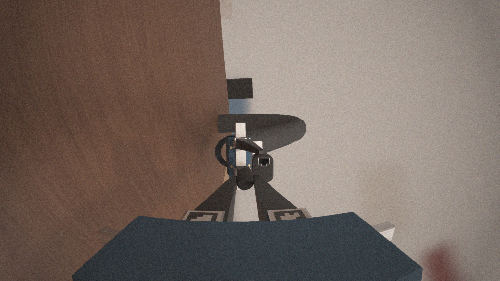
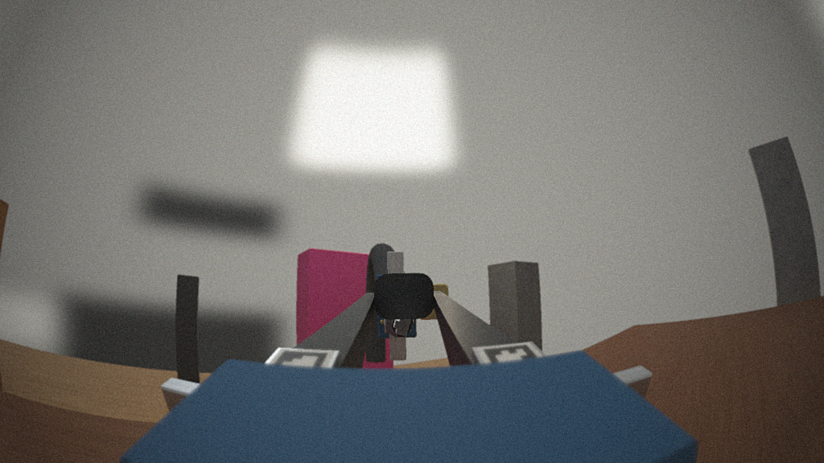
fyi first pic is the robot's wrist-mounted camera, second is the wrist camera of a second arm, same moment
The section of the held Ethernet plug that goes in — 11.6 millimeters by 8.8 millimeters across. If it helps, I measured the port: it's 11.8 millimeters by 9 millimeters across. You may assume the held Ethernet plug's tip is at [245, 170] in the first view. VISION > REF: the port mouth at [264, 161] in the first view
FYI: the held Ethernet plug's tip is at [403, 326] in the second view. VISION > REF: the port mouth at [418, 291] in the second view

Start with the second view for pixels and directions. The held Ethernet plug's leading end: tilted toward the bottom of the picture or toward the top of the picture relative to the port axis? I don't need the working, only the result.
Up

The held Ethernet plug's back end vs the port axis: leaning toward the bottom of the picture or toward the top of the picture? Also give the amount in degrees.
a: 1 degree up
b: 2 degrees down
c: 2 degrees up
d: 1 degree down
b

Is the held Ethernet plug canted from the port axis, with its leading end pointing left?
No

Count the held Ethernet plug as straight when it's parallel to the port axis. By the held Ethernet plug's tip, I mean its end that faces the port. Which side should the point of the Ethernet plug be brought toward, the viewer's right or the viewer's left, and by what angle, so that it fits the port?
The viewer's left, 3°

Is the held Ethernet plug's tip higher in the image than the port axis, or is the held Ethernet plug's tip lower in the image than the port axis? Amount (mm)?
Lower, 22 mm

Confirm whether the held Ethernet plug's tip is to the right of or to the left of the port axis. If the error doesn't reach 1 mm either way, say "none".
Left

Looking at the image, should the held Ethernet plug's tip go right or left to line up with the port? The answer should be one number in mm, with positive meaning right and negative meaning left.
+9

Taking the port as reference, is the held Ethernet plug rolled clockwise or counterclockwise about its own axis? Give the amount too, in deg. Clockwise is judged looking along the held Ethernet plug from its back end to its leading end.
Counterclockwise, 17 degrees

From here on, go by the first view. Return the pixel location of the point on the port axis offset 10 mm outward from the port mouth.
[265, 162]

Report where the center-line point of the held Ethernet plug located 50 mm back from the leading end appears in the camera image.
[245, 183]

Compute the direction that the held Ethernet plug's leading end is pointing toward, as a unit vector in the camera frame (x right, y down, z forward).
[-0.03, -0.07, 1.00]

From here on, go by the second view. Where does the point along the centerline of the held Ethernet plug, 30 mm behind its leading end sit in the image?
[401, 320]

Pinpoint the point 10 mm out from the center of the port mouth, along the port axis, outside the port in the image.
[418, 290]

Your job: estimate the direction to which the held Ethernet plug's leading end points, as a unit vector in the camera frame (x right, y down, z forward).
[0.07, -0.16, -0.98]

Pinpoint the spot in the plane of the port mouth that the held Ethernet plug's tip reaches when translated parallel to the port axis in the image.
[403, 326]

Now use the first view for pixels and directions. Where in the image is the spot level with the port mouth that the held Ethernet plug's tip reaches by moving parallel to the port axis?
[245, 170]
